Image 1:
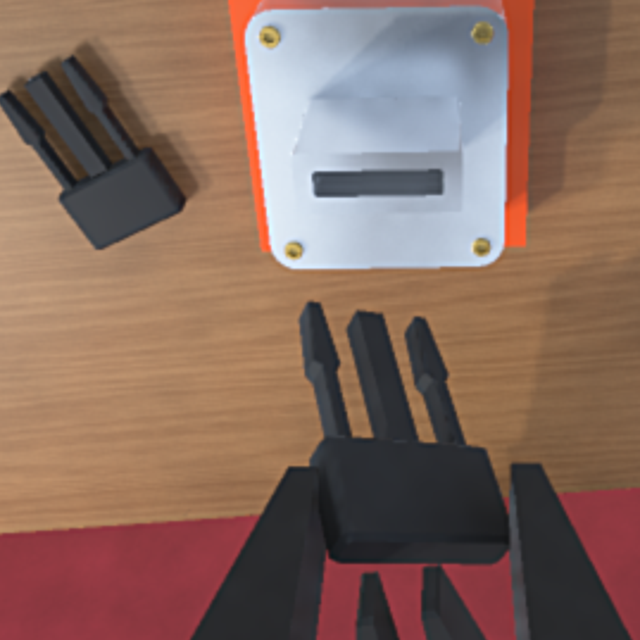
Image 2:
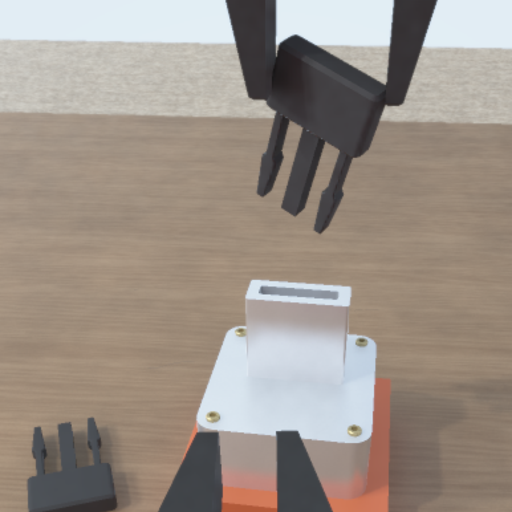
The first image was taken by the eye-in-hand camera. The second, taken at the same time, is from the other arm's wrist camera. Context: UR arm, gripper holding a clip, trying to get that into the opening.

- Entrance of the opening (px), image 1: [378, 183]
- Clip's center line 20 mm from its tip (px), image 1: [387, 407]
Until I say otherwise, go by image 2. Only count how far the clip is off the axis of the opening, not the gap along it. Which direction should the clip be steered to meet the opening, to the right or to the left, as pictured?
It should be steered to the right.
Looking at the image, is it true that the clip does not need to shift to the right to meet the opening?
No
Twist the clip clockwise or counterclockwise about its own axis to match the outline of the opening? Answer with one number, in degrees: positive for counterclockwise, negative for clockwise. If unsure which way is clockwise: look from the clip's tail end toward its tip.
25
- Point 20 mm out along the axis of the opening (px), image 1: [373, 229]
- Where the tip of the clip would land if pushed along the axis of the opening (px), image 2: [290, 308]
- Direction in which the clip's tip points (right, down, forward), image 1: [-0.24, -0.76, 0.61]
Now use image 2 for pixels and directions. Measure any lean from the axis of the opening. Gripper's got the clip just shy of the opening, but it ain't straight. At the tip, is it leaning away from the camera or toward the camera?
Away
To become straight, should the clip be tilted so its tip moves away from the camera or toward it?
It should be tilted so its tip moves toward the camera.
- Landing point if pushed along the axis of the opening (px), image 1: [373, 232]
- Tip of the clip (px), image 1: [363, 319]
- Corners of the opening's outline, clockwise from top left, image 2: [260, 285], [339, 291], [338, 299], [258, 293]
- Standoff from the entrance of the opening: 34 mm
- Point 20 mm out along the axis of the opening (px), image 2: [300, 237]
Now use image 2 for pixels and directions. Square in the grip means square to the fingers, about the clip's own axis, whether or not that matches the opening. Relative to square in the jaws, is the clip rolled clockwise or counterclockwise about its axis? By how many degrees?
Clockwise, 27°
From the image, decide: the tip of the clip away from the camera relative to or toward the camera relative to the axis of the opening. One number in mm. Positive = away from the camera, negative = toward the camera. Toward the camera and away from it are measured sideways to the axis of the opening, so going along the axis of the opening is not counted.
-11
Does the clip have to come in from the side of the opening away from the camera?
No
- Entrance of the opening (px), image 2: [298, 292]
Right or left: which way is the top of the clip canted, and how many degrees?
Right, 12 degrees
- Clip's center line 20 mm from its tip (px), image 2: [308, 154]
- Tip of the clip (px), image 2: [292, 209]
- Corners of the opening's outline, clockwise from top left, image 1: [311, 171], [444, 169], [444, 195], [313, 197]
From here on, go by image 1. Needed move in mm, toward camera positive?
11 mm
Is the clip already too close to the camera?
No
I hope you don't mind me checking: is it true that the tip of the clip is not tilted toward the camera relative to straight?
No
